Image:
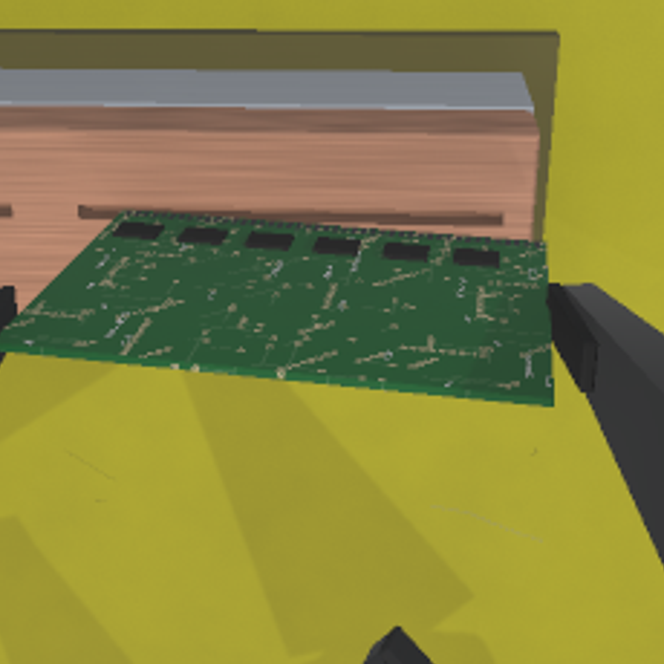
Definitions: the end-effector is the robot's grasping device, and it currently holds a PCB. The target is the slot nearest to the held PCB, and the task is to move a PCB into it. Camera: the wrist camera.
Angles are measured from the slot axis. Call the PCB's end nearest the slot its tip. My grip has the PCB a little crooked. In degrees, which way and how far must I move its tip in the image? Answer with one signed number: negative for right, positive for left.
6°
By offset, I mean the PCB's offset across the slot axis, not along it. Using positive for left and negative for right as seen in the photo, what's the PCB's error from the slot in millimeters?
-9 mm
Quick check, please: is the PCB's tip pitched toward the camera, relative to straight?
No
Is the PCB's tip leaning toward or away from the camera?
It's leaning away from the camera.
